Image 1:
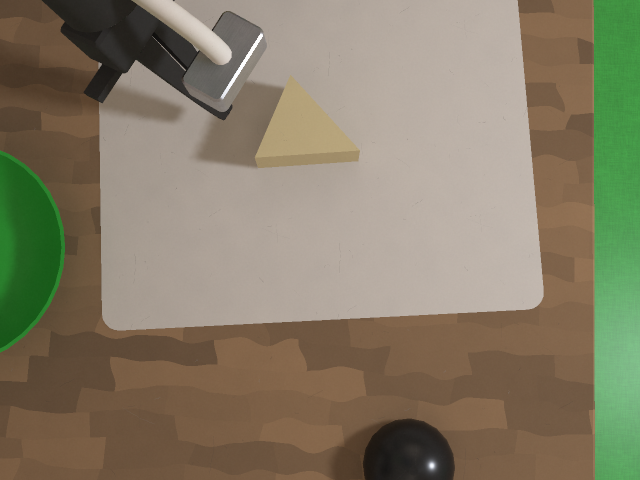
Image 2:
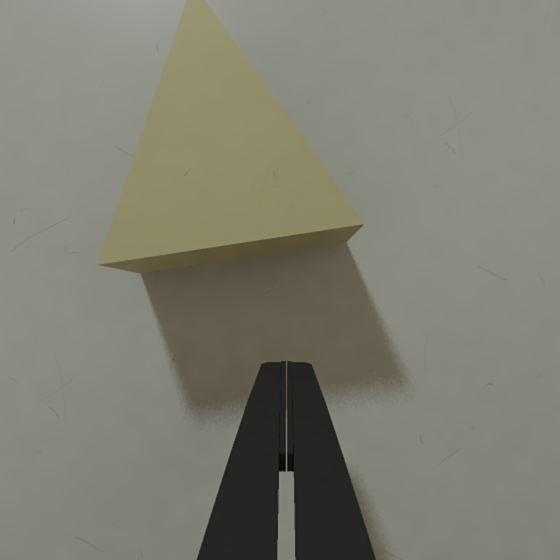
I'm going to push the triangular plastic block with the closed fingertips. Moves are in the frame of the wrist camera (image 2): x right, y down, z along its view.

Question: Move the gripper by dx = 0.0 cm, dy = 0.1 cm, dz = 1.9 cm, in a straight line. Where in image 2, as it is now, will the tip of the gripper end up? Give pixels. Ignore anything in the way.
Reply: (286, 360)

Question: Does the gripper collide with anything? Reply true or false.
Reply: false

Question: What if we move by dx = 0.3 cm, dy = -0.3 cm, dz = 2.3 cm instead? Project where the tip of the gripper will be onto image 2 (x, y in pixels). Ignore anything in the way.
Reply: (293, 345)
